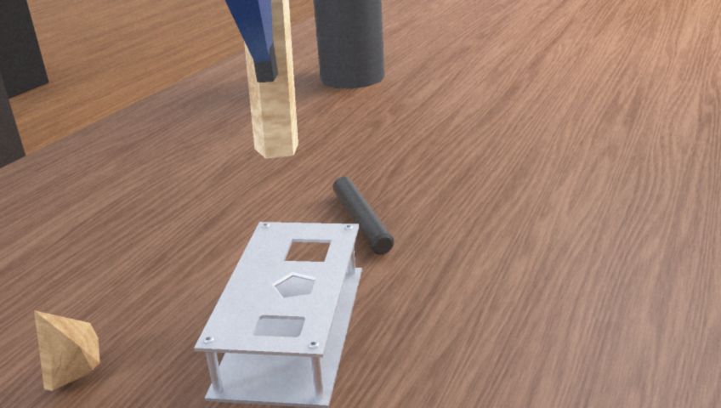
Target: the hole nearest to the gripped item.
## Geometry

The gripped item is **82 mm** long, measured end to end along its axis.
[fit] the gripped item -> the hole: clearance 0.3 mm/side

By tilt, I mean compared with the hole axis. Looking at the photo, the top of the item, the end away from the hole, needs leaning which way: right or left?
left
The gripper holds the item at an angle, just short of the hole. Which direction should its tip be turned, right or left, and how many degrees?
Right, 2 degrees
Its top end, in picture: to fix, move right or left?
left
